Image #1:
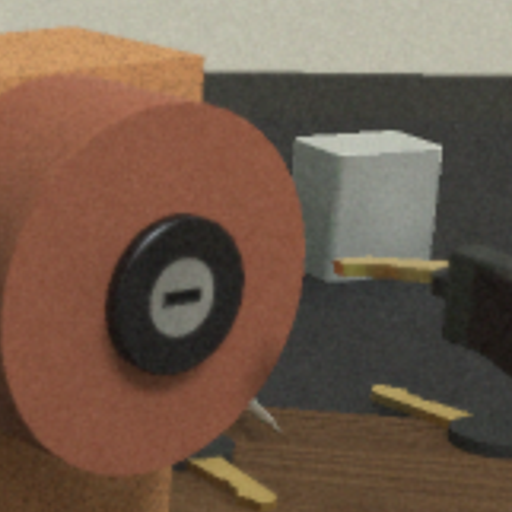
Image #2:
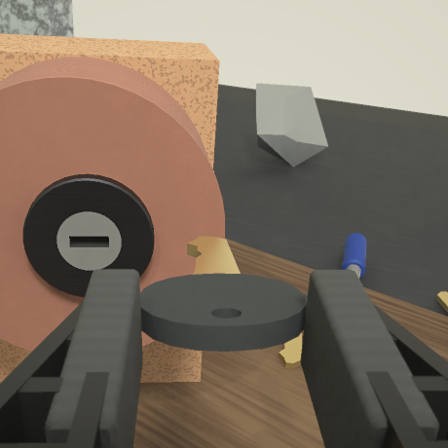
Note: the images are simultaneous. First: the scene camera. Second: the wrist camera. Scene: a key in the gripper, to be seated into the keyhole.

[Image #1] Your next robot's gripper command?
Swing the key's tail end 9° toward the bottom of the picture and 6° to the far side, pivoting on its tip. Turn it 2° clockwise, as seen from its tail end. Move the key 13.9 mm toward the bottom of the picture and 21.0 mm to the near side. Then slide it straight in.
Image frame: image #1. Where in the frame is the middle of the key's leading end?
(338, 265)
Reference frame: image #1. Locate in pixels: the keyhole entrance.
(182, 297)
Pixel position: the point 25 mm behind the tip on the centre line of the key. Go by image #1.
(438, 272)
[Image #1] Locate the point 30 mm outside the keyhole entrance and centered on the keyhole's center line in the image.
(298, 338)
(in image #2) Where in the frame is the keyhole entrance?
(89, 241)
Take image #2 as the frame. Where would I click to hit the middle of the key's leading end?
(204, 241)
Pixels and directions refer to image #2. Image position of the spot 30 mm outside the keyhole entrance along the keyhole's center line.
(78, 307)
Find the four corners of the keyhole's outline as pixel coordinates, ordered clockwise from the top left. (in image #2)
(69, 235), (108, 236), (109, 247), (69, 247)
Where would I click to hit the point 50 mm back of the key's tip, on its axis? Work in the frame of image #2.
(227, 330)
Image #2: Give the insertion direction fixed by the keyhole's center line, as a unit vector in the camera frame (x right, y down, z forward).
[-0.10, -0.47, 0.88]
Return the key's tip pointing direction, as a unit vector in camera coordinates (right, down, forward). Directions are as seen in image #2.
[-0.06, -0.31, 0.95]
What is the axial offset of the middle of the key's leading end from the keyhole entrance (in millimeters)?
12.4 mm
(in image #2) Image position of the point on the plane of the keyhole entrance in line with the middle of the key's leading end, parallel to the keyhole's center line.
(199, 219)
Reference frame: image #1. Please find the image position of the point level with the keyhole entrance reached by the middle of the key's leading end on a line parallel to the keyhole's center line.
(290, 251)
